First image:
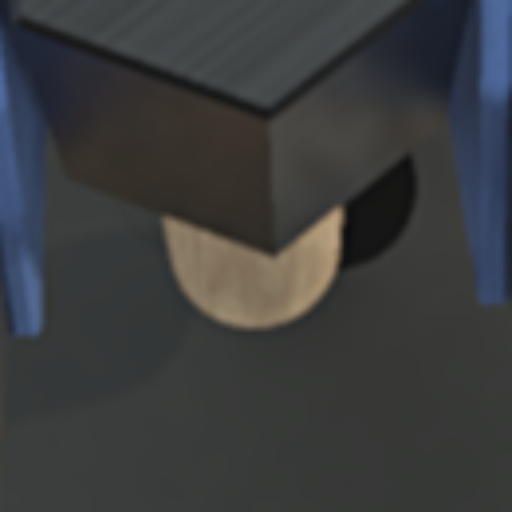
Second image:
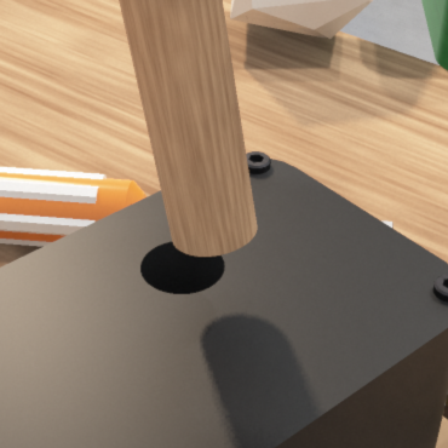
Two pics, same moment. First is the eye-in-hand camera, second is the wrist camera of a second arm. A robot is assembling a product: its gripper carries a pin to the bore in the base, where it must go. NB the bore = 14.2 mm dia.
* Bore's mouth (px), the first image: (334, 185)
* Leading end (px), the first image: (254, 242)
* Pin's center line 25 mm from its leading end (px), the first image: (249, 164)
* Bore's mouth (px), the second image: (182, 266)
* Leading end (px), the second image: (214, 232)
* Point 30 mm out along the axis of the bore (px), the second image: (174, 107)
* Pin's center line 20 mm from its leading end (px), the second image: (192, 113)
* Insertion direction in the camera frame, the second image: [-0.02, 0.70, 0.71]
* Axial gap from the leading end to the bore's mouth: 12 mm
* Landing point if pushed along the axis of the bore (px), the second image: (215, 288)
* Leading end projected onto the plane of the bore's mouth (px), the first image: (268, 253)
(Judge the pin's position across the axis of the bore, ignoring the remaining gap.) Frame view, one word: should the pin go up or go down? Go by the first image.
up
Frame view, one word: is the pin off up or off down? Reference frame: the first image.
down
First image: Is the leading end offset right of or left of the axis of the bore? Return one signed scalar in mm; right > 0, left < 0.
-6
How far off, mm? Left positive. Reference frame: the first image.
6 mm
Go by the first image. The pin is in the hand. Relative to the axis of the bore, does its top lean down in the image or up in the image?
Up
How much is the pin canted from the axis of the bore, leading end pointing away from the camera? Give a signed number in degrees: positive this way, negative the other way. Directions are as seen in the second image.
-5.7
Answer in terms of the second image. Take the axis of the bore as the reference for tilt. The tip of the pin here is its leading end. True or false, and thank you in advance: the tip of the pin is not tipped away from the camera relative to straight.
True
